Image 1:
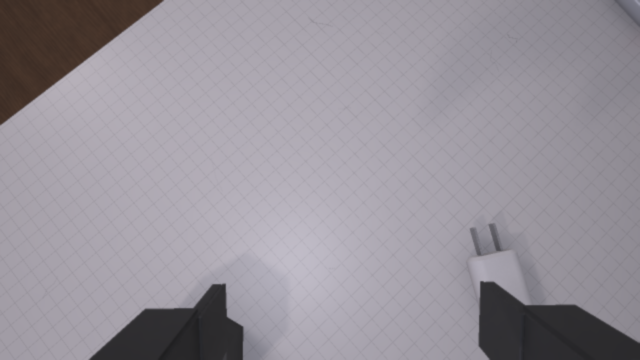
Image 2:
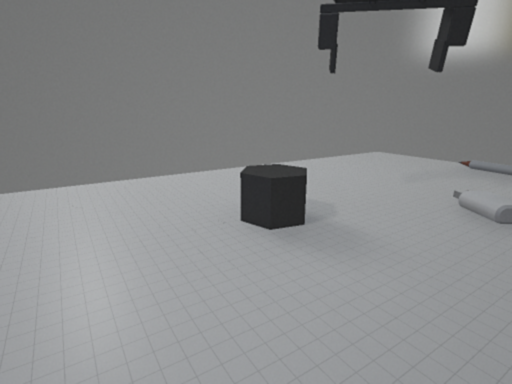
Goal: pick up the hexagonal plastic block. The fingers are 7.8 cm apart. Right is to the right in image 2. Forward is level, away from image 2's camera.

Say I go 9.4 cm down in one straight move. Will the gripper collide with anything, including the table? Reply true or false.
false
